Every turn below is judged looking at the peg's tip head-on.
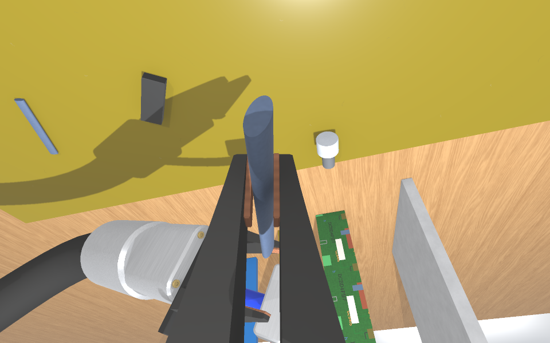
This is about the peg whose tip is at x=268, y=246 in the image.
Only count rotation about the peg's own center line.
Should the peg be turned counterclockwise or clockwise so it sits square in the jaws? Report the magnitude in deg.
15° clockwise
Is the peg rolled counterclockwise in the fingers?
yes
